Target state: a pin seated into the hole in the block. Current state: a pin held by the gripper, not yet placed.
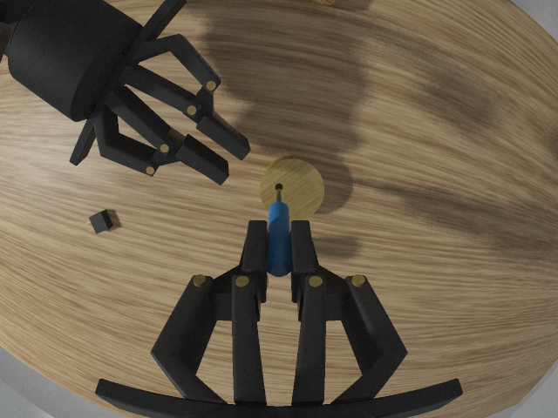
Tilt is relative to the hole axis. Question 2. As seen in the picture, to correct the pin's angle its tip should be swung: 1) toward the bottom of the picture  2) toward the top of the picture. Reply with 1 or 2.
1
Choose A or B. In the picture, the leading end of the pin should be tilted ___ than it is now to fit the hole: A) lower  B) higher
A
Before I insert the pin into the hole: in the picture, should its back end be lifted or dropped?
Lifted
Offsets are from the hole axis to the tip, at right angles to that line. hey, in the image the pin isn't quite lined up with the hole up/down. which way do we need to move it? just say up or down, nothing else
down
